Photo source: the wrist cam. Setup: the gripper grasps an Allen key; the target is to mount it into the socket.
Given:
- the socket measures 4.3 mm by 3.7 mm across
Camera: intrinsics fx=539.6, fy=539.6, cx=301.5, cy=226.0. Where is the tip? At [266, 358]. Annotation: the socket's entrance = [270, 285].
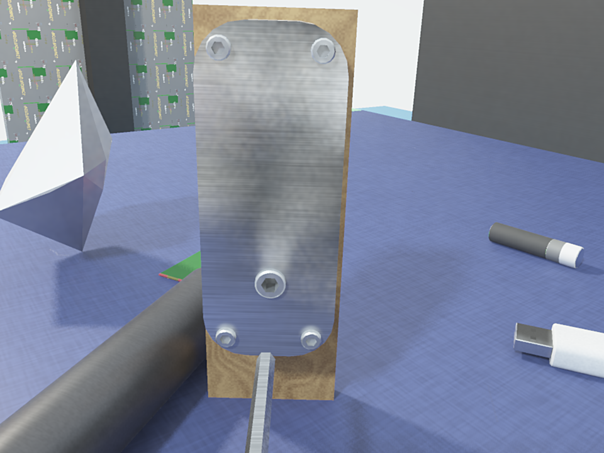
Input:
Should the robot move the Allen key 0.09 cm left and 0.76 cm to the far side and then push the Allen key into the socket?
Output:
Not yet. That move goes the wrong way. Move the Allen key 0.09 cm left and 0.76 cm to the near side. Then push it straight in.
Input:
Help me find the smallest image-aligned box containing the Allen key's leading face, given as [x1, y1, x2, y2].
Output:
[257, 351, 274, 365]
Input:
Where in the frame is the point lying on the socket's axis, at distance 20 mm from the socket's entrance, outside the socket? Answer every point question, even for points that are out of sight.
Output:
[264, 331]
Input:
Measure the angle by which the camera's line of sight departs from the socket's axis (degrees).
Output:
28
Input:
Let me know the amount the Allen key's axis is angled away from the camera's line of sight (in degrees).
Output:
36
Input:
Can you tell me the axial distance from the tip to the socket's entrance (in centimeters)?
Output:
1.84
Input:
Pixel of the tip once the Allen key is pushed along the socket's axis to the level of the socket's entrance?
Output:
[270, 313]
